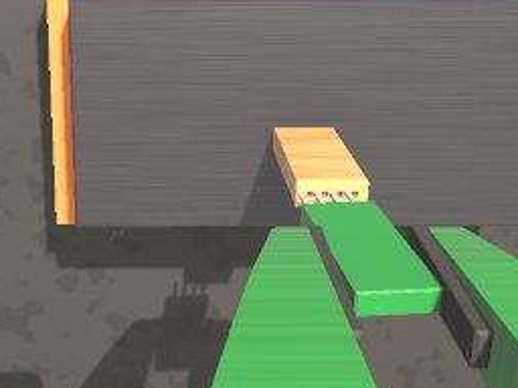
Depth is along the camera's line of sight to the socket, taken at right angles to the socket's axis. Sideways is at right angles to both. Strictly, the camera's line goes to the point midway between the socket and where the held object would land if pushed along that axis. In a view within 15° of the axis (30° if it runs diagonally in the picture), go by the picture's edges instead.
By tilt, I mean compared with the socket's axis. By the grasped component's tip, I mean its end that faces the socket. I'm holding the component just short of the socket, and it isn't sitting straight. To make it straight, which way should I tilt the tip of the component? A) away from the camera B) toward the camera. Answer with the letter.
A
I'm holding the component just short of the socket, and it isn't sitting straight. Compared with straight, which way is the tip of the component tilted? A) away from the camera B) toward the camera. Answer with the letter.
B
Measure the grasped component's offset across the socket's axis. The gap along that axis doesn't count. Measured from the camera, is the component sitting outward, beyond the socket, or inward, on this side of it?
Inward
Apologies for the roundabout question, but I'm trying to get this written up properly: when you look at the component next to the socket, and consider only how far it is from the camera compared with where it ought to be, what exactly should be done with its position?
Move it farther from the camera
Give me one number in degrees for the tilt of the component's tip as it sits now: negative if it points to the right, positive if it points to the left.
+4°
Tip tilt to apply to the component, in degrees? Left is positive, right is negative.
-4°
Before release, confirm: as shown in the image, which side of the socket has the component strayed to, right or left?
Left
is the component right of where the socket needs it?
no
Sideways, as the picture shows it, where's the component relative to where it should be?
Too far left
